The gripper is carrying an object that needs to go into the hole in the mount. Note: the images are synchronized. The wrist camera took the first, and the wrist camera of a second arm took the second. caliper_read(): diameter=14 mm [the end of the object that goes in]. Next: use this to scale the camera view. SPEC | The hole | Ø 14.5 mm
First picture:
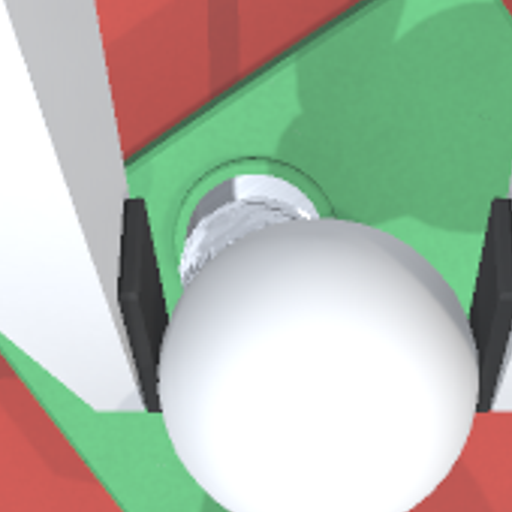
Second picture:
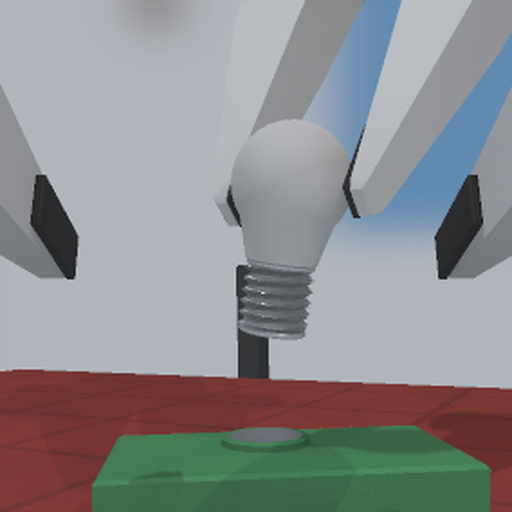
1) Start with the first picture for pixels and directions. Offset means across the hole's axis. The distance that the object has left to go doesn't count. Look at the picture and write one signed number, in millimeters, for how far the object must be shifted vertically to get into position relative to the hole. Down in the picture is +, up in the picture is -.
+2 mm
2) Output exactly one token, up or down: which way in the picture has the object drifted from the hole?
up
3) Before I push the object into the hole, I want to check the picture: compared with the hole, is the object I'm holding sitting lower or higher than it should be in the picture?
higher
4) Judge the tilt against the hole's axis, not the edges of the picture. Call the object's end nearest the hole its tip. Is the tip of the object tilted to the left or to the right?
The tip is tilted to the left.
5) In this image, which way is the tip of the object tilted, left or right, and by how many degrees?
Left, 11 degrees
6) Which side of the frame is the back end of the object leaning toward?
Right
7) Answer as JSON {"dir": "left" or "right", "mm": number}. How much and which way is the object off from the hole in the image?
{"dir": "right", "mm": 1}
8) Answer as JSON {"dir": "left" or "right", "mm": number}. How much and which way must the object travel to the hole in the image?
{"dir": "left", "mm": 1}
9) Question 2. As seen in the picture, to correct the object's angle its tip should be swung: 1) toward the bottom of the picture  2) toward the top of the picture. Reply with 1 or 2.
1
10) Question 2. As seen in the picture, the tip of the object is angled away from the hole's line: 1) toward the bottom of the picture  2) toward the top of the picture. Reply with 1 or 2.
2
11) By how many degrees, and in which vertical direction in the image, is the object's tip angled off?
3° up
